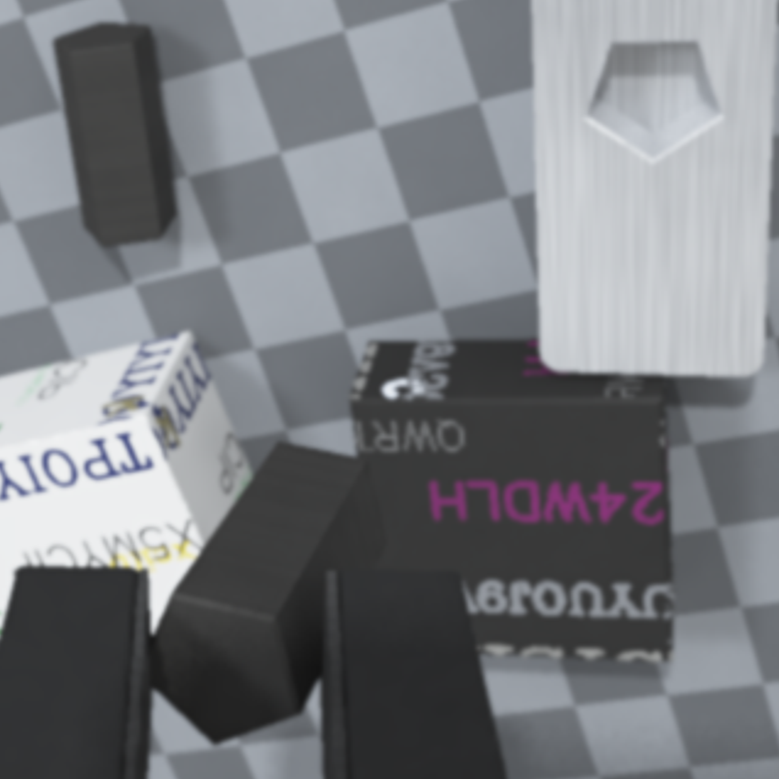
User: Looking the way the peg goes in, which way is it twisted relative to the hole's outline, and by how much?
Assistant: Clockwise, 7°
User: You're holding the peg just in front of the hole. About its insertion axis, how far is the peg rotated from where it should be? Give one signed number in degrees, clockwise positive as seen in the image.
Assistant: +7°
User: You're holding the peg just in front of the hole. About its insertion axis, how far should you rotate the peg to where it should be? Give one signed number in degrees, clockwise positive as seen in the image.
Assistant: -7°
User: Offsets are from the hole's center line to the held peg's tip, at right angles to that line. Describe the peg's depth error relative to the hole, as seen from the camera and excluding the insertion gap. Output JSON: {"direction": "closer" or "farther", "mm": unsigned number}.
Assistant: {"direction": "farther", "mm": 18.5}
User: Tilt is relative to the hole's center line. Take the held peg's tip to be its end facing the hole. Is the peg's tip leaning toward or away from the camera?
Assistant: It's leaning away from the camera.
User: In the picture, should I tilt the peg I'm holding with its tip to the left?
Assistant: Yes
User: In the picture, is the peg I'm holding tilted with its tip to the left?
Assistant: No
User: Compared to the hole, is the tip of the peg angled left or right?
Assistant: Right.
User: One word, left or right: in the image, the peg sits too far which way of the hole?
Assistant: left
